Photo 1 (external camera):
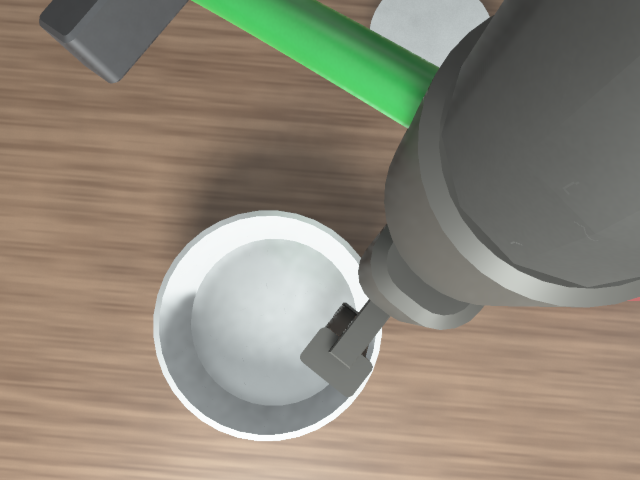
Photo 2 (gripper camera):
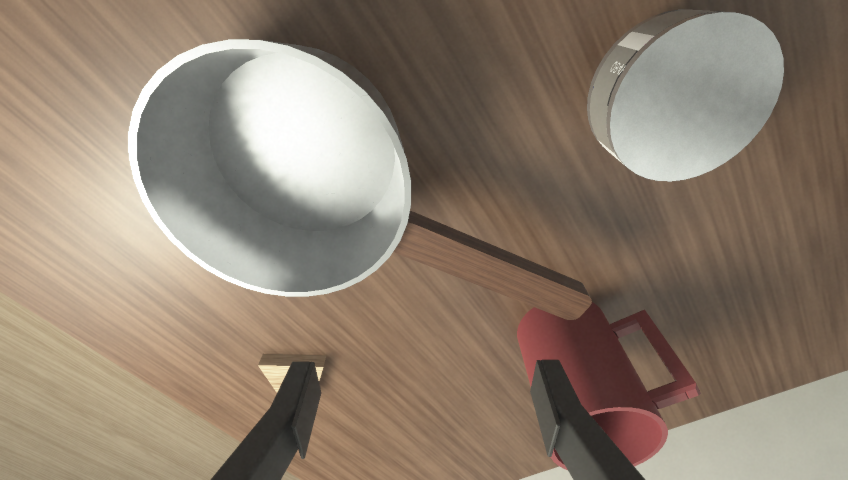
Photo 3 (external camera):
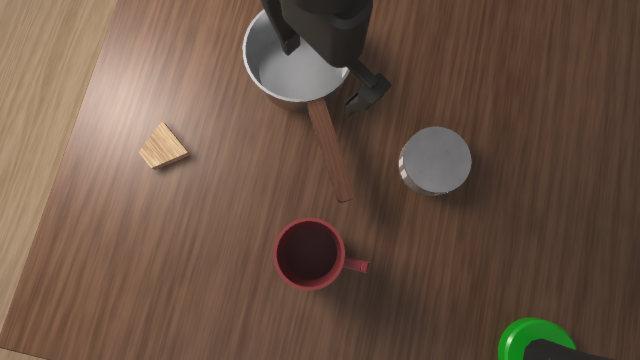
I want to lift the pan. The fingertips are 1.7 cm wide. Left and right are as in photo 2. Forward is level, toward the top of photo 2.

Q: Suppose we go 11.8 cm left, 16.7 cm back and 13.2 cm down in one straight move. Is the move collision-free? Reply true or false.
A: true
